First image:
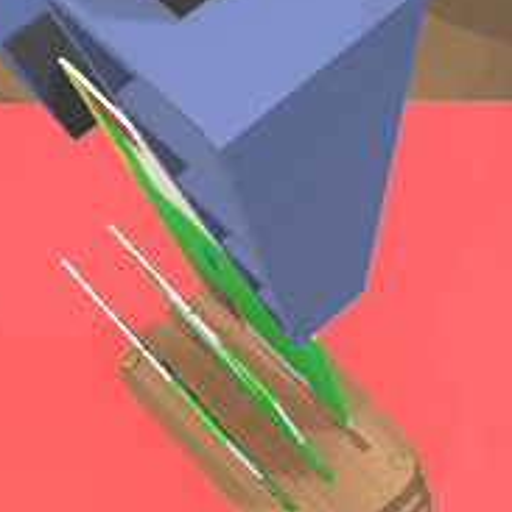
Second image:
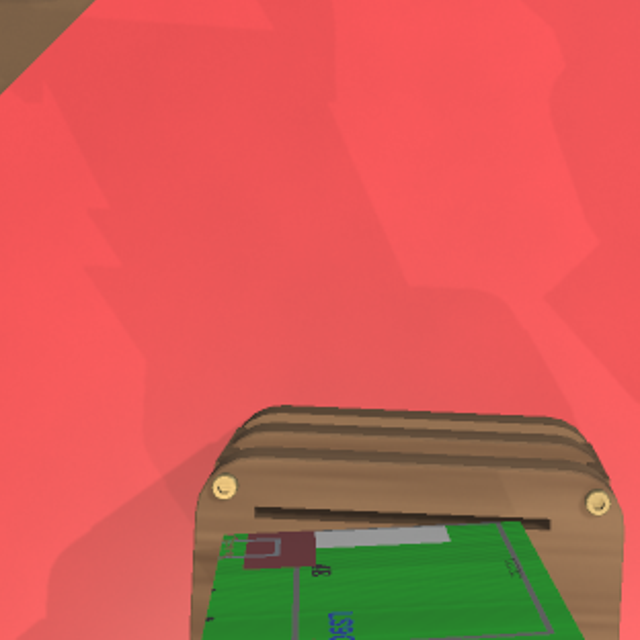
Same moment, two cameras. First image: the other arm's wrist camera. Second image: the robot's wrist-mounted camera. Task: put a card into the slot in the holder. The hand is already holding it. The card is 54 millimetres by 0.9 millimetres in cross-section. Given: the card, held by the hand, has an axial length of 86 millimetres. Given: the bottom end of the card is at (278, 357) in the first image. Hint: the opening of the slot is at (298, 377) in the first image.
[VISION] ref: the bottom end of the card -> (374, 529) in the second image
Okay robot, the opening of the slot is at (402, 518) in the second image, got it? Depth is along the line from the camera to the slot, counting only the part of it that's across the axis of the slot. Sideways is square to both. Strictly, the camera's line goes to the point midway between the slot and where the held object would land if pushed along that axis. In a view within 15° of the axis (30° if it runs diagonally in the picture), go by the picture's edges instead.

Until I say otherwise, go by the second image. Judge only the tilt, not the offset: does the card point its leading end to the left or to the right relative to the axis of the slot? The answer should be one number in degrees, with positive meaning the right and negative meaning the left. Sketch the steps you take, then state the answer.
Leading end at (374, 529)
30 mm back along its center line: (384, 594)
If it were straight, that would be at (364, 594)
The difference has a component of 20.0 px to the right
At about 6.38 px/mm, that's 20.0 / 6.38 = 3.1 mm
Its back end leans asin(3.1 / 30) = 6° that way, so its leading end points to the left
=> -6
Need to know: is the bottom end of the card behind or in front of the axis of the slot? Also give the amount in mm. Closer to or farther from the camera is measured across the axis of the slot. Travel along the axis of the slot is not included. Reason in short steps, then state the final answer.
The second image: leading end at (374, 529), slot at (402, 518)
The first image: leading end at (278, 357), slot at (298, 377)
Let g be the gap along the axis, d the offset away from the second image's camera, and s the offset to the right in the second image
s ≈ -5.1 mm
In the second image it looks 2.3 mm out along the axis: 0.32 g + 0.95 d + 0.03 s = 2.3
In the first image it looks 6.5 mm out along the axis: 0.46 g - 0.12 d - 0.88 s = 6.5
Solving: g = 4.6 mm, d = 1.0 mm
=> behind, 1.0 mm
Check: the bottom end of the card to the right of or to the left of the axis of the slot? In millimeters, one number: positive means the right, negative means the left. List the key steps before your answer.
Leading end at (374, 529), slot at (402, 518)
Gap along the axis ≈ 4.8 mm
Pushed straight in, it lands at (375, 521)
Its miss has a component of 27.3 px to the left
Scale that way ≈ 5.36 px/mm
Offset = 27.3 / 5.36 = 5.1 mm
=> -5.1
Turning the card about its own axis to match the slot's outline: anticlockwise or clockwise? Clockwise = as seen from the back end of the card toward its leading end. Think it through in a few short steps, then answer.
Across its leading end, its midline runs from (231, 536) to (512, 523)
Matched to the slot, that would run from (231, 528) to (512, 530)
So it's rolled about 3° anticlockwise
=> clockwise
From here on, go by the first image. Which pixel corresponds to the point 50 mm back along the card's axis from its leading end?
(230, 269)
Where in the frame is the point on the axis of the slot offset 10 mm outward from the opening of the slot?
(288, 360)
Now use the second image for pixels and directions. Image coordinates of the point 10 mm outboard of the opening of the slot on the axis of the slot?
(401, 537)
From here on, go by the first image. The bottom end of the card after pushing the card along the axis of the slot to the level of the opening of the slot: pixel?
(283, 365)
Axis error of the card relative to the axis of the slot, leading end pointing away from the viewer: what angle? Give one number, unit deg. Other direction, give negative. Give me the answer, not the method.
+6
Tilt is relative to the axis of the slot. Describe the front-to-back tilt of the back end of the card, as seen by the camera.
Leaning toward the camera
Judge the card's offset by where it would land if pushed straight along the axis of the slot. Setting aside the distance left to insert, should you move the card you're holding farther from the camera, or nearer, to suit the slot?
Nearer
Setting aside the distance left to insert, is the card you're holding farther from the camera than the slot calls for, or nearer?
Farther
